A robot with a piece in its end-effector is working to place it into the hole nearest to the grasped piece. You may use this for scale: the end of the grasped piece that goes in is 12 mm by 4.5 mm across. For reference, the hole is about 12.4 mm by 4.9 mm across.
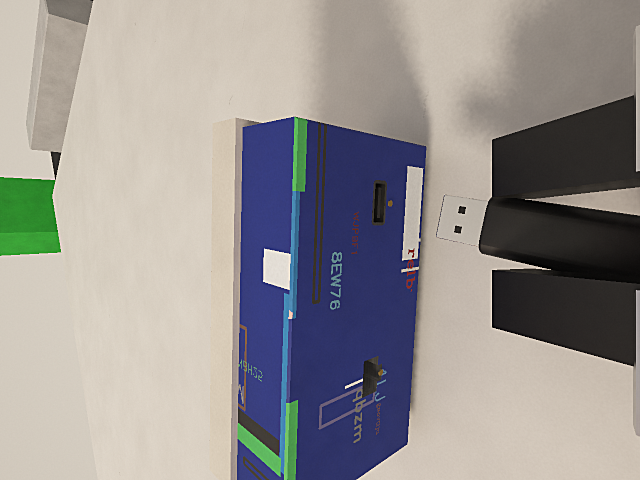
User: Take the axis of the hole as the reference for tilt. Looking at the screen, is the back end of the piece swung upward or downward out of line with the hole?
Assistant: downward

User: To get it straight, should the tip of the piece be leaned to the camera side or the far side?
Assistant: Lean it 10° to the far side.

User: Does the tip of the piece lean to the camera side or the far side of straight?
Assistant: It leans to the camera side, by 10°.

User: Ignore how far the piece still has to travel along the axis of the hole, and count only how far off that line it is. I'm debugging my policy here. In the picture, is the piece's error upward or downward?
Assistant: Downward

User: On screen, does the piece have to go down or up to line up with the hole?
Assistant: Up

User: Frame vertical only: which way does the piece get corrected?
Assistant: Toward the top

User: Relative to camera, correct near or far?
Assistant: Near
